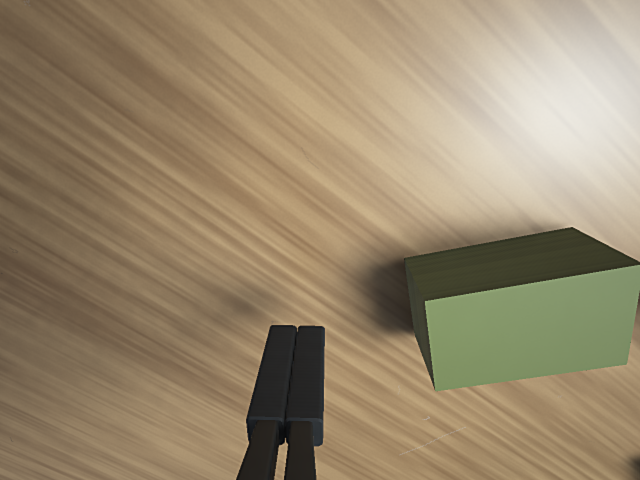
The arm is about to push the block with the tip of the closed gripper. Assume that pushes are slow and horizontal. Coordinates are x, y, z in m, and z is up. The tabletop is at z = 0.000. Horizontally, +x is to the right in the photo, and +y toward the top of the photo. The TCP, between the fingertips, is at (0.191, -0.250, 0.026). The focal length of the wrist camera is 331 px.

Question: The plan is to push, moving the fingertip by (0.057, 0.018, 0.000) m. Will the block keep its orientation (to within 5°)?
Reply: No

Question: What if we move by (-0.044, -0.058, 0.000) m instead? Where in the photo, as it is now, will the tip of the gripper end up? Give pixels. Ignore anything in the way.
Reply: (203, 438)

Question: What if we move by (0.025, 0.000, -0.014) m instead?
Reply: (361, 315)

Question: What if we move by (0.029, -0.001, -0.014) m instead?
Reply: (369, 316)
